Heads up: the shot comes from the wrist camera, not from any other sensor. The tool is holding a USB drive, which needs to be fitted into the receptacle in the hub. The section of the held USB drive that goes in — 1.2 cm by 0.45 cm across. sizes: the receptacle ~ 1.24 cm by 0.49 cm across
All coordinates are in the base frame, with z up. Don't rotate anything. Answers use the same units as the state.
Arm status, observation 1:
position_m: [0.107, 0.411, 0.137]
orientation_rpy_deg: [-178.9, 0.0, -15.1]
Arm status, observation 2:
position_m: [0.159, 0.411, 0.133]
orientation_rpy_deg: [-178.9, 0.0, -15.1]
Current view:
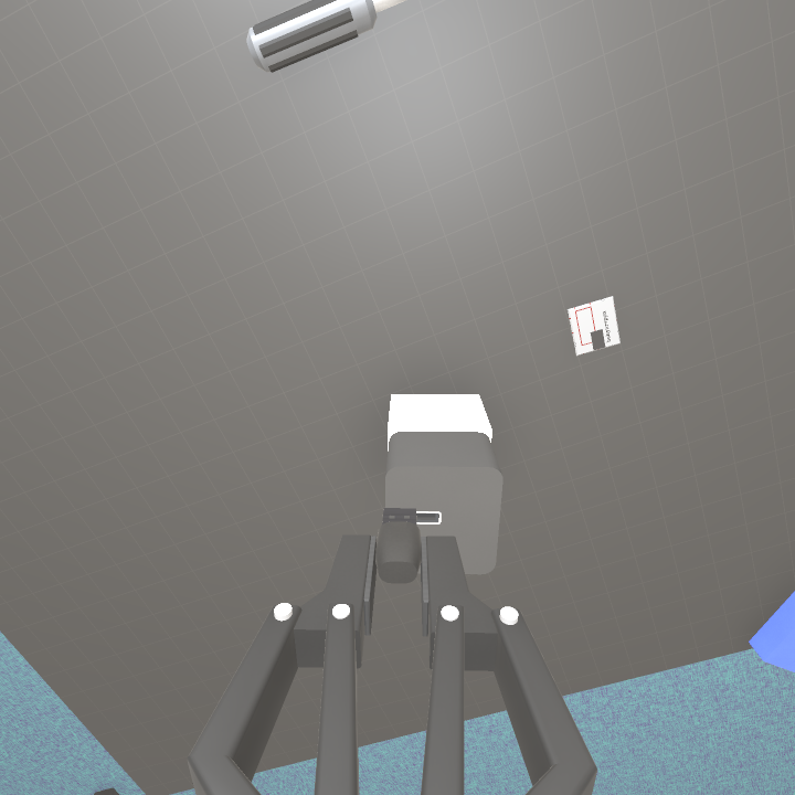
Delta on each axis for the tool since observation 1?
[0.052, 0.000, -0.004]
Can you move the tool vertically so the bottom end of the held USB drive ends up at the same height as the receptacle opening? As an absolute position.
[0.159, 0.411, 0.105]
